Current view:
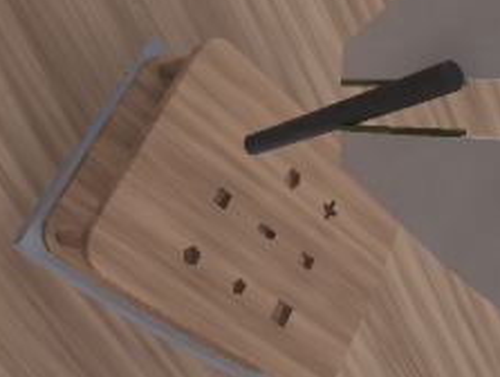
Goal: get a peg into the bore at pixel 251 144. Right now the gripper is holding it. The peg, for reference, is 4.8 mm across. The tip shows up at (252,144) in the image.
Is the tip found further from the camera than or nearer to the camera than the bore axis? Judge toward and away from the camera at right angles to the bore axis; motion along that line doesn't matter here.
nearer

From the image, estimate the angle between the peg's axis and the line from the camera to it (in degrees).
29

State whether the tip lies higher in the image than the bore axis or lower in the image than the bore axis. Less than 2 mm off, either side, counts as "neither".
neither

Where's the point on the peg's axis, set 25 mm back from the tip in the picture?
(312,124)

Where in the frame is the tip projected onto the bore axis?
(271,143)

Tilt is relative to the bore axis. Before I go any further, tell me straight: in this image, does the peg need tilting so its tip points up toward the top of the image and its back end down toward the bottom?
Yes

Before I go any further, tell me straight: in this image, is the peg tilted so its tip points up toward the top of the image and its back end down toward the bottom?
No

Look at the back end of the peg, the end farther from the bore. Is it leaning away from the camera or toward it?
Toward it

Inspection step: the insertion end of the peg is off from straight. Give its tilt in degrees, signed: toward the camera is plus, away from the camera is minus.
-10°

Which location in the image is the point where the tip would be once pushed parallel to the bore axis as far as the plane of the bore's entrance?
(233,145)

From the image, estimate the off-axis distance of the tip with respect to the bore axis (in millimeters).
5.5
